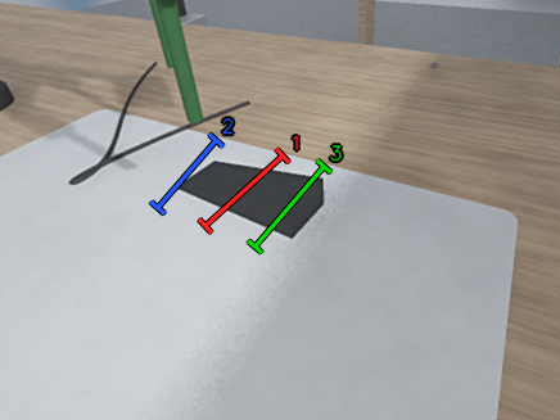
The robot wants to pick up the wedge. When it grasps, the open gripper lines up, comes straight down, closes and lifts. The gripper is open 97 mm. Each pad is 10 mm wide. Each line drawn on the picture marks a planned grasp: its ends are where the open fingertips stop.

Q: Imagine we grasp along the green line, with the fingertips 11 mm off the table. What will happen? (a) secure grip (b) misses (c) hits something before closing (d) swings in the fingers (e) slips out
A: a
